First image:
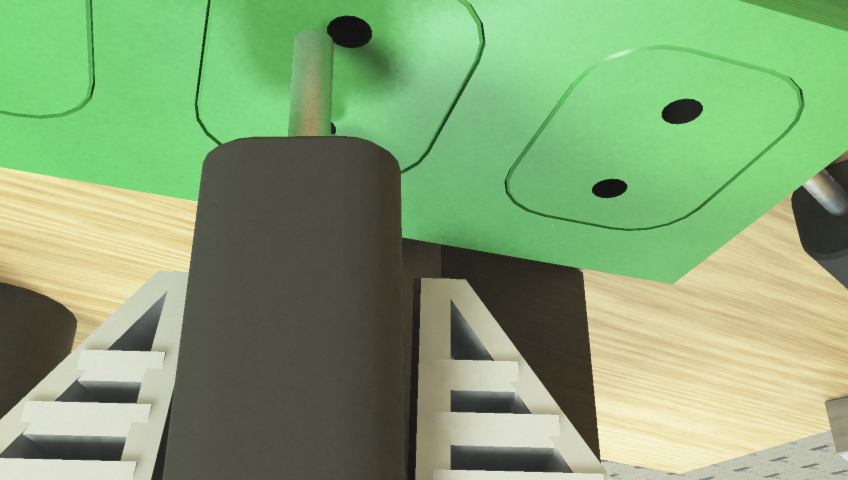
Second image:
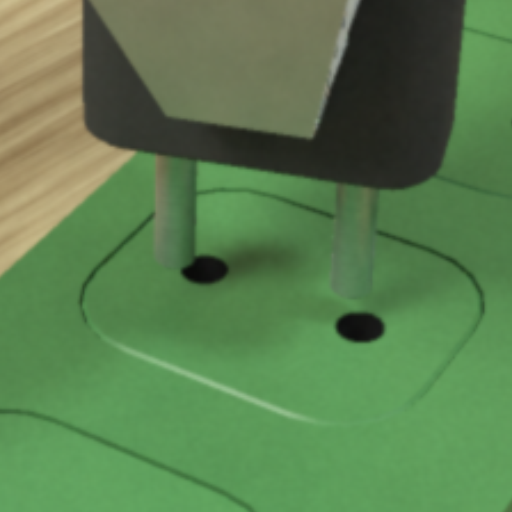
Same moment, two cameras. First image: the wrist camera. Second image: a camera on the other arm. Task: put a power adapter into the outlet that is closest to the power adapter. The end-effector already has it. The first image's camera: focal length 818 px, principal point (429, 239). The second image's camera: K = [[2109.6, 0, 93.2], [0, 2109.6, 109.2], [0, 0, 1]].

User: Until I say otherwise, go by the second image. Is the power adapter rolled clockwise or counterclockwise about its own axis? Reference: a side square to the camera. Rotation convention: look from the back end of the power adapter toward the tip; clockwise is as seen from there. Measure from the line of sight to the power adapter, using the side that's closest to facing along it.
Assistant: clockwise
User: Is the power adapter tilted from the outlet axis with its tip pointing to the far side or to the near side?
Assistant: near side
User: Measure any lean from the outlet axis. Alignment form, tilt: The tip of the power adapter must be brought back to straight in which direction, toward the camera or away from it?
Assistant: The tip must be brought back 2° away from the camera.
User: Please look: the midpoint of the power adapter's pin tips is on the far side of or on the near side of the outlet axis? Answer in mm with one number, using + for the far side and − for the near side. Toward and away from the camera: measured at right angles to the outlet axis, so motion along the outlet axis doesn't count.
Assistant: -0.4
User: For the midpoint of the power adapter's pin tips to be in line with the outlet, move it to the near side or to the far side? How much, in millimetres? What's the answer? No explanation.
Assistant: 0.4 mm to the far side
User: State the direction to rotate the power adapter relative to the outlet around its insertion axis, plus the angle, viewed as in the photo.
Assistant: clockwise, 17°
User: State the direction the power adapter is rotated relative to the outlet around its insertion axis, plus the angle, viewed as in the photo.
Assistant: counterclockwise, 17°
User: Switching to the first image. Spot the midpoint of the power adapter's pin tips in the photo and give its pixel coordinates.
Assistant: (322, 94)
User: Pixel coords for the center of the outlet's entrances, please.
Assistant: (331, 84)
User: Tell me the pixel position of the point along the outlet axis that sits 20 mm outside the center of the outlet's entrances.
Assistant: (319, 220)
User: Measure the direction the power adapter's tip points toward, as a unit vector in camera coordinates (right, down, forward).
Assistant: [-0.03, -0.88, 0.48]
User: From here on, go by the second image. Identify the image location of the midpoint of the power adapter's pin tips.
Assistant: (261, 274)
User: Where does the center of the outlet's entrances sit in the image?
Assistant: (280, 297)
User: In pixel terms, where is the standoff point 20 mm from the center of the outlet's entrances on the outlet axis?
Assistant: (282, 143)
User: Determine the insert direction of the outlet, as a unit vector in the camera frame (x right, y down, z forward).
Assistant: [0.04, 0.83, 0.55]
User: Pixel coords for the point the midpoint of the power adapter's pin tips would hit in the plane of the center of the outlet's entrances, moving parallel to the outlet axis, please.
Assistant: (261, 299)
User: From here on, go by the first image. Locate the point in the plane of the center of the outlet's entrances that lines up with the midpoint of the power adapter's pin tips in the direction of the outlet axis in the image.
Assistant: (324, 73)
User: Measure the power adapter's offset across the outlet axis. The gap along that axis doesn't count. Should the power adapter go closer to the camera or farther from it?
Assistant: Farther
